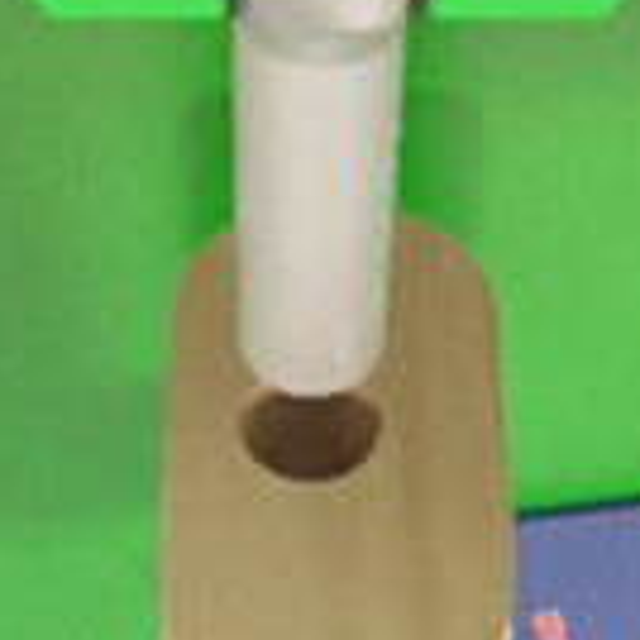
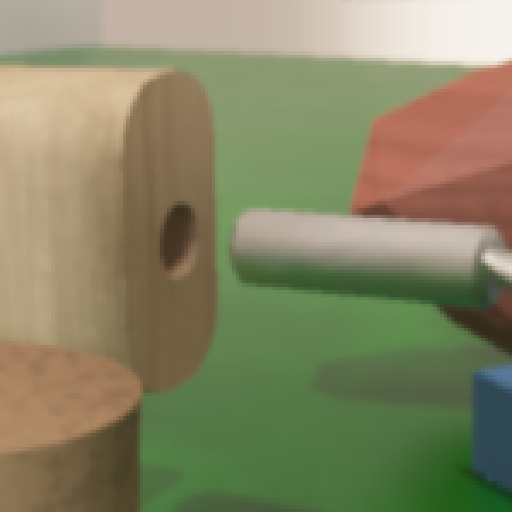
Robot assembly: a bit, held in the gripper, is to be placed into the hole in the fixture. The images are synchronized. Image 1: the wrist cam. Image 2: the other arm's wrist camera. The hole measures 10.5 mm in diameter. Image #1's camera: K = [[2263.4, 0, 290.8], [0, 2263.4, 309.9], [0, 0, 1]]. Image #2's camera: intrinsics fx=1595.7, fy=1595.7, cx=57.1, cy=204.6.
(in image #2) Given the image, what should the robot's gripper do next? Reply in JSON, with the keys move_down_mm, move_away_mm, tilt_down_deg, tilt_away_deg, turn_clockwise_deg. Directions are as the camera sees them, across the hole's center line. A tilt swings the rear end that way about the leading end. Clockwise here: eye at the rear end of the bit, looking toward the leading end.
{"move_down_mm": 0.0, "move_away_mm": 0.0, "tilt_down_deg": 0, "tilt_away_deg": 0, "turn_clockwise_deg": 0}
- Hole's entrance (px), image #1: [310, 422]
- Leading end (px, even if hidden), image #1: [311, 343]
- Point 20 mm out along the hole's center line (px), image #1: [312, 252]
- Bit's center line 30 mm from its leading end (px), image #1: [318, 44]
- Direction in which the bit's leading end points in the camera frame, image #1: [-0.01, 0.60, 0.80]
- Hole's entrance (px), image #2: [179, 240]
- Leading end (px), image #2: [243, 246]
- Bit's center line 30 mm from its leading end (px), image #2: [461, 266]
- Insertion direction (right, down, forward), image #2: [-0.83, -0.06, 0.56]
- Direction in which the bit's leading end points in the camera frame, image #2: [-0.82, -0.07, 0.56]
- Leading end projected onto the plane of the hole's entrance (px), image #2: [179, 241]
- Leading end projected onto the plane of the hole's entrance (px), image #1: [310, 422]
